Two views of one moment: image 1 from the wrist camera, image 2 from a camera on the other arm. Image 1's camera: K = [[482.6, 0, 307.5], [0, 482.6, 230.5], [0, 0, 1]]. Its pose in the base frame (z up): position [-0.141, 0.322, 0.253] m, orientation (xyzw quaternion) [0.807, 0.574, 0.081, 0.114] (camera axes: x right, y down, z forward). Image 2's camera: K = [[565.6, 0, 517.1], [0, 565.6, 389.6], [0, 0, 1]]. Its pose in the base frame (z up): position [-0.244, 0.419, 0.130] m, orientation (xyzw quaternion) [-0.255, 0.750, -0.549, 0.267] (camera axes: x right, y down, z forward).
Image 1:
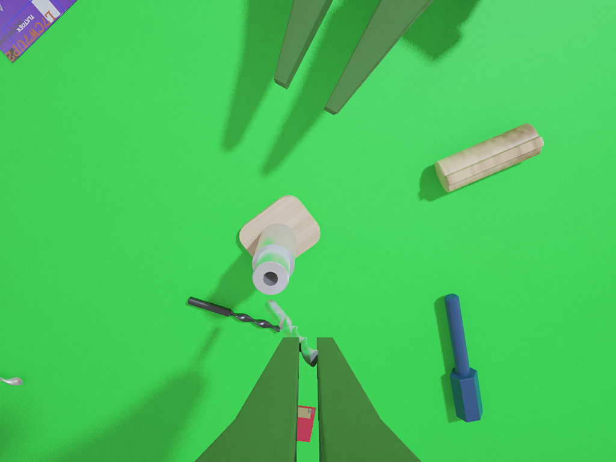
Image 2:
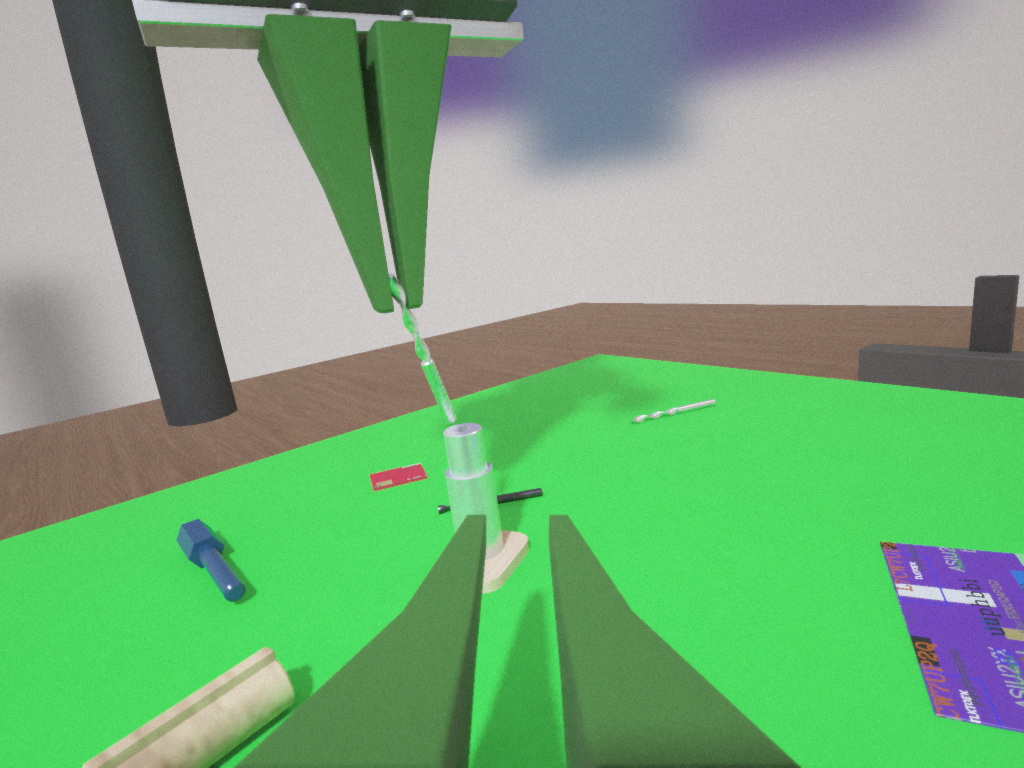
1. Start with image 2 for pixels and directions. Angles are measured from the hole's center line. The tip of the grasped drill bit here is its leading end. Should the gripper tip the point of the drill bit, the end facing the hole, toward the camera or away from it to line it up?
Toward the camera
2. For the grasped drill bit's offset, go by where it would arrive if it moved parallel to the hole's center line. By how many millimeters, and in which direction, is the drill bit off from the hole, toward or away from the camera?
11.3 mm away from the camera
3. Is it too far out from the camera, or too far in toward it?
Too far out from the camera, 11.3 mm.
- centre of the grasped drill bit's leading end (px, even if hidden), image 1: (270, 305)
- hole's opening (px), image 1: (270, 278)
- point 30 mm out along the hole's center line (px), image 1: (264, 309)
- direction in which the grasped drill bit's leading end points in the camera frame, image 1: [-0.27, -0.10, 0.96]
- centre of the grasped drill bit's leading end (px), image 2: (451, 420)
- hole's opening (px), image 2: (462, 429)
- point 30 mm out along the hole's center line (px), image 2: (451, 356)
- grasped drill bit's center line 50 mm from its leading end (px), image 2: (407, 316)
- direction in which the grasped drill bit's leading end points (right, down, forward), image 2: [0.27, 0.82, 0.51]
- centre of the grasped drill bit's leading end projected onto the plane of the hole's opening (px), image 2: (452, 422)
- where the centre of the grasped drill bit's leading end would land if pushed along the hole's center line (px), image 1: (270, 304)
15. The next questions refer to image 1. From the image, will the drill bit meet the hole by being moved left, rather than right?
Yes
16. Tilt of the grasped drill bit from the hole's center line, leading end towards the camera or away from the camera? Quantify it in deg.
away, 13.2°
